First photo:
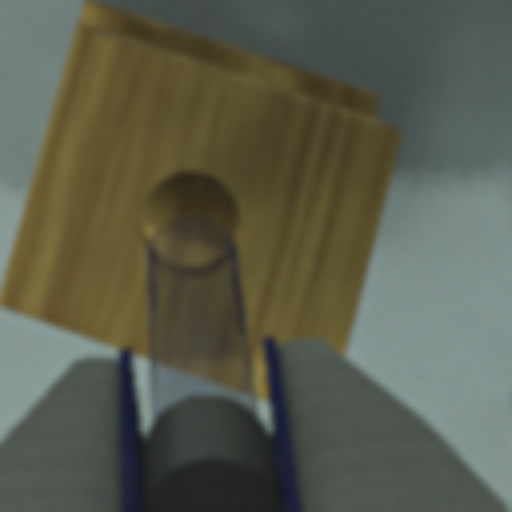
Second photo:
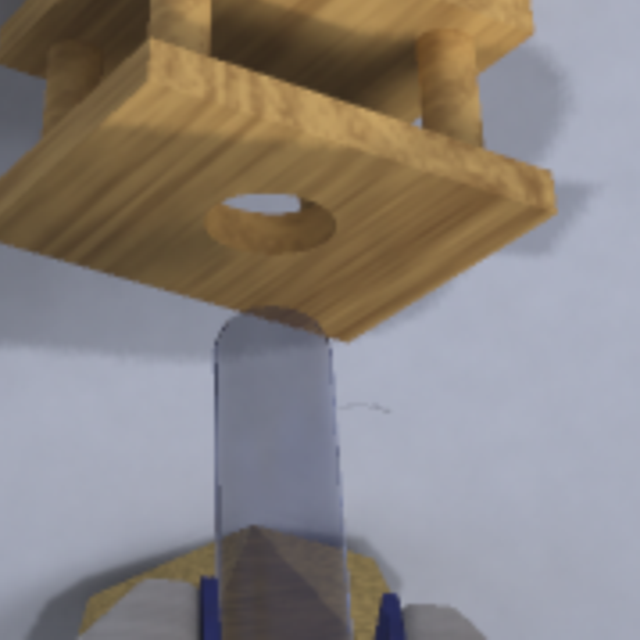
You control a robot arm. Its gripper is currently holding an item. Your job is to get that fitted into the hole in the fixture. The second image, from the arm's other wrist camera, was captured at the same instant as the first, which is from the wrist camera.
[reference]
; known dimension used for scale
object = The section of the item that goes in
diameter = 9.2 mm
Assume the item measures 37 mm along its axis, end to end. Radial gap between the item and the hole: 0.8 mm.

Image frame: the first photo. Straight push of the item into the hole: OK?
Not yet. Swing the item's back end 13° towards the camera, pivoting on its tip. Then slide it straight in.
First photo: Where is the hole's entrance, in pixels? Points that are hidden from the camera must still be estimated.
[190, 223]
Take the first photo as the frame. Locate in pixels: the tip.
[191, 253]
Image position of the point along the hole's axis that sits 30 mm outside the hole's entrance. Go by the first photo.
[197, 333]
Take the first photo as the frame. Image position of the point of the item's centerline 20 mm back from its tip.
[202, 381]
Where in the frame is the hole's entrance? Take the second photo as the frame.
[270, 224]
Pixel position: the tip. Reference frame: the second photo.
[272, 339]
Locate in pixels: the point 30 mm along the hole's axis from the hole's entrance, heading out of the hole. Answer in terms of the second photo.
[273, 635]
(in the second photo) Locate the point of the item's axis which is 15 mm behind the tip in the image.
[279, 527]
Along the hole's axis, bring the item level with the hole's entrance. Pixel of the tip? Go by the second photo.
[271, 224]
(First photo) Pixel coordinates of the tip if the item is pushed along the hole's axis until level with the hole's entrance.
[190, 224]
